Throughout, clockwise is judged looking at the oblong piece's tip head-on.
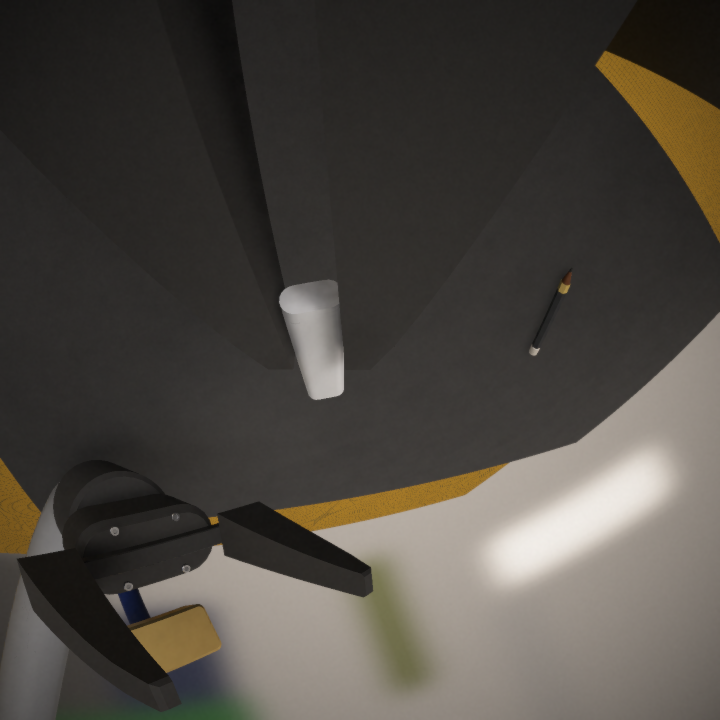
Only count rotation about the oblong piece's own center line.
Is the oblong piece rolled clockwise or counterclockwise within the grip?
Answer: clockwise
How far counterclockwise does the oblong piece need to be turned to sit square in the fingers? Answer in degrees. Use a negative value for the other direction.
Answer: +12
